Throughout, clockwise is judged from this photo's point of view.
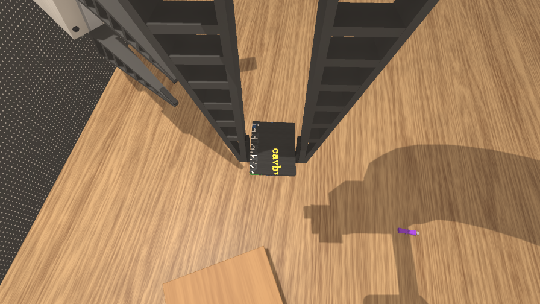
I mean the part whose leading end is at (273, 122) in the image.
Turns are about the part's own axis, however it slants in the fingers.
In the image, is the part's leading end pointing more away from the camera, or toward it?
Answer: away
